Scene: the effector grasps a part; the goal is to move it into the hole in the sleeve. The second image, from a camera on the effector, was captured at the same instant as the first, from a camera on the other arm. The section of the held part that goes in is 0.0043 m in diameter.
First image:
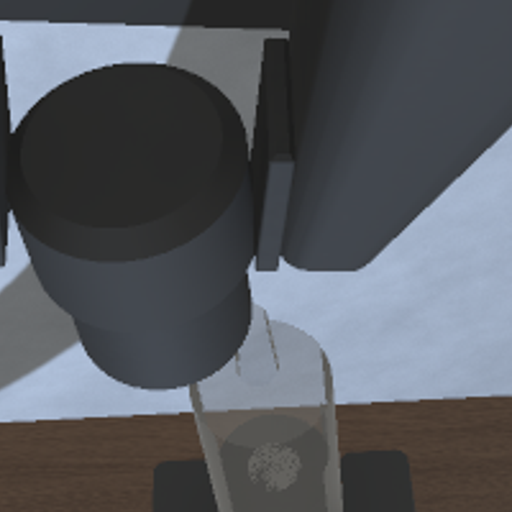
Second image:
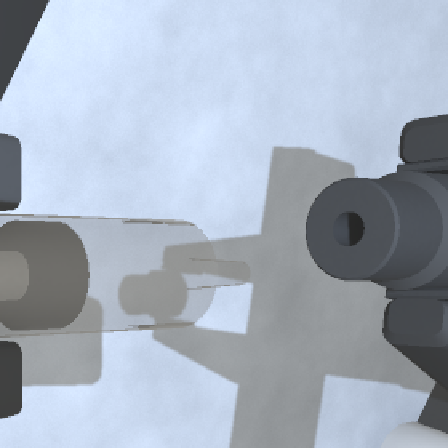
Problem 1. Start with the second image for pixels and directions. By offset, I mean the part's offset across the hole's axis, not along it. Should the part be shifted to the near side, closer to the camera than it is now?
Yes
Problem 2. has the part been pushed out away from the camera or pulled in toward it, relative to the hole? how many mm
pushed out away from the camera, 7 mm
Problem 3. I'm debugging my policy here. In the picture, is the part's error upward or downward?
Downward
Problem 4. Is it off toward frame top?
No
